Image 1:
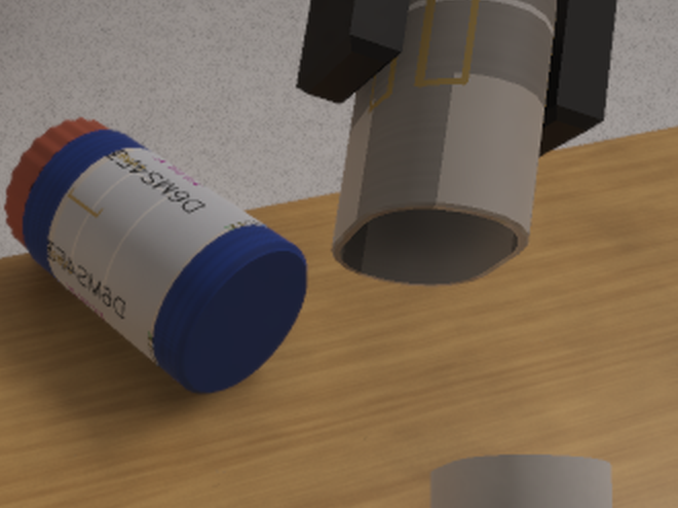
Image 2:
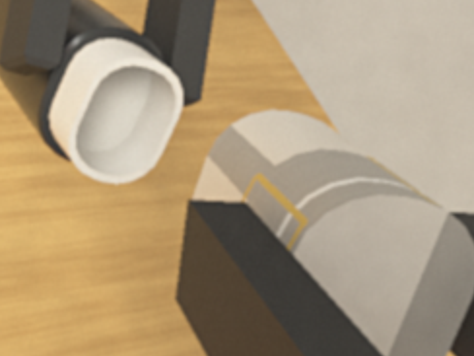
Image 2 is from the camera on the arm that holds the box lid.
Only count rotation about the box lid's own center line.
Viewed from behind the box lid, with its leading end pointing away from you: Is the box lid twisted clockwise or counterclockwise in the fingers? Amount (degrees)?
Clockwise, 11°
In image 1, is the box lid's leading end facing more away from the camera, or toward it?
Toward
